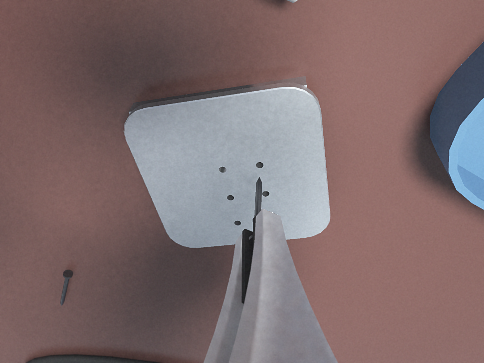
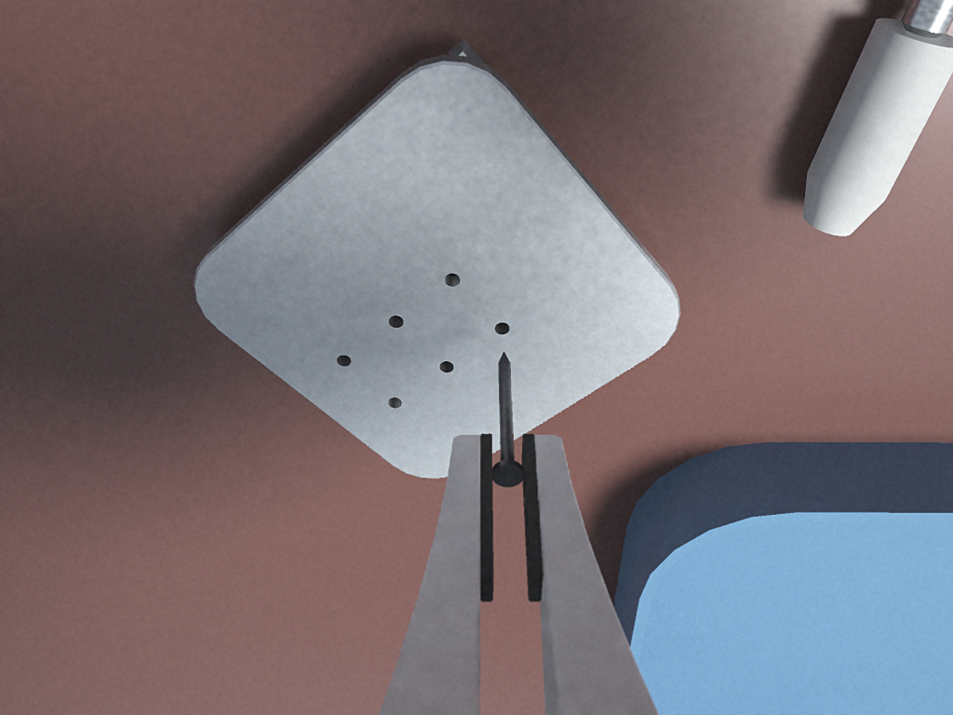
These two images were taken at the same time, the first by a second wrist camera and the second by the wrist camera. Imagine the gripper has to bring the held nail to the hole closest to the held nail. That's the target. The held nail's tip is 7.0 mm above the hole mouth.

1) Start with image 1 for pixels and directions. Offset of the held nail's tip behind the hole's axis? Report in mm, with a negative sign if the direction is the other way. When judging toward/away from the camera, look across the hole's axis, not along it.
0
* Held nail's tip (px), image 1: (259, 177)
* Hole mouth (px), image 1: (259, 165)
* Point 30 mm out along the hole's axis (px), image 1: (257, 227)
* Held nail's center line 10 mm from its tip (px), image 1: (258, 197)
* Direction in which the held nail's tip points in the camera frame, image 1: [0.05, -0.63, 0.77]
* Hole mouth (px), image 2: (502, 328)
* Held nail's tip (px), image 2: (503, 352)
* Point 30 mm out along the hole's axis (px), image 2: (506, 447)
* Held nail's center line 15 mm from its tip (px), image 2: (505, 411)
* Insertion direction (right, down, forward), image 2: [0.00, -0.61, 0.79]
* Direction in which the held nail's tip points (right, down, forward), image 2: [0.00, -0.61, 0.79]
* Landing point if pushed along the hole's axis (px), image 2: (503, 328)
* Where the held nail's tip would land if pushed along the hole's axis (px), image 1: (259, 164)
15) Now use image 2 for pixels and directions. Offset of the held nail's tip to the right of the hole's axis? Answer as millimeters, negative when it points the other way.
0
